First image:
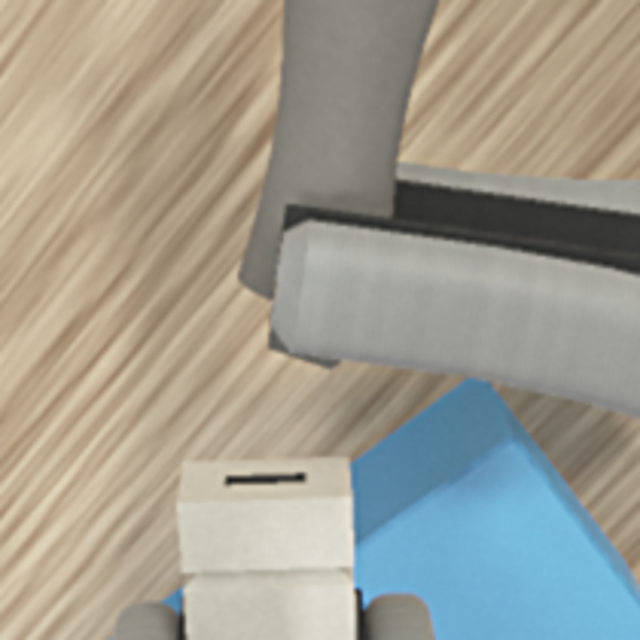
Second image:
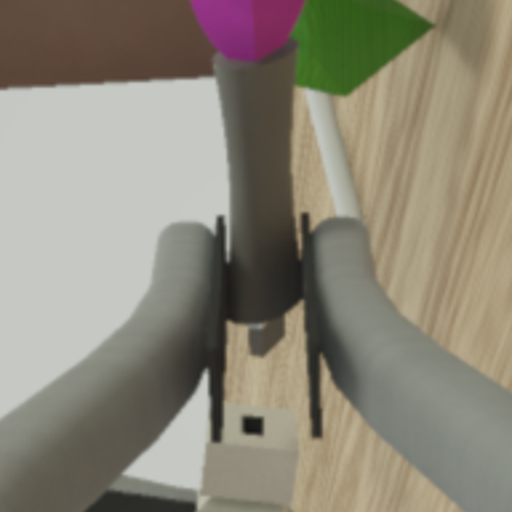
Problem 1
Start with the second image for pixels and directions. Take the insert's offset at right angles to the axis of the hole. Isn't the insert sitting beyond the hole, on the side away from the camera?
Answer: No
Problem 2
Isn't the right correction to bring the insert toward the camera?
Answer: No
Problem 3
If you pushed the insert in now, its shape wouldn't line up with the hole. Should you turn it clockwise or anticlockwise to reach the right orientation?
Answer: Turn it anticlockwise.
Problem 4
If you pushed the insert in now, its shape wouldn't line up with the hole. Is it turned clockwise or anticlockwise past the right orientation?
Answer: It's turned clockwise past it.
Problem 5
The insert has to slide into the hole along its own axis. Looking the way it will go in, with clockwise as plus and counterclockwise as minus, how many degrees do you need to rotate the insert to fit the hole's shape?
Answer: -24°
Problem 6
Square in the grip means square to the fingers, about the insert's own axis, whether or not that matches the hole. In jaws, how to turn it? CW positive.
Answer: -24°
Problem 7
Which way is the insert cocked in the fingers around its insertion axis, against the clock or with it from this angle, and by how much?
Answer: With the clock, 24°
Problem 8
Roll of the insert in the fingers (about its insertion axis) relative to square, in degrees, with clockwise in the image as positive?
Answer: 24°
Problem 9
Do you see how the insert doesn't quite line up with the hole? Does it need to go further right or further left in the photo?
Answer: It needs to go further left.
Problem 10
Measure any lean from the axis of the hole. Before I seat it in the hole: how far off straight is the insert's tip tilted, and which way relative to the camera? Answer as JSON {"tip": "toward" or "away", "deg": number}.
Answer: {"tip": "away", "deg": 10}
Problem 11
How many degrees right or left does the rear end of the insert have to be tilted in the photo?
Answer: 8° right.
